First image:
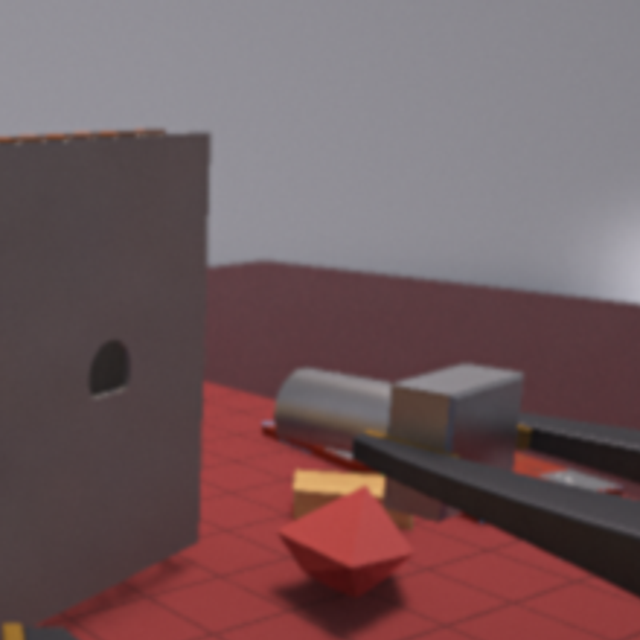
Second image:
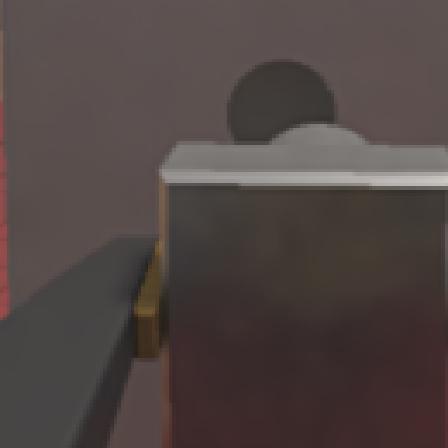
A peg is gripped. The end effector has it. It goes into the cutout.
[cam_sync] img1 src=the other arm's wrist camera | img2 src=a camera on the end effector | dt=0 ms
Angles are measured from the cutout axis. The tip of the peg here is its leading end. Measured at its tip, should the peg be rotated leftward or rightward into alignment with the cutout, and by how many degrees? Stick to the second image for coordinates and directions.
Leftward, 9°

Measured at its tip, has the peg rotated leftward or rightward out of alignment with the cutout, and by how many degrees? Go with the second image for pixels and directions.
Rightward, 9°

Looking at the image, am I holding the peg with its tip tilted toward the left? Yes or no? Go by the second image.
No
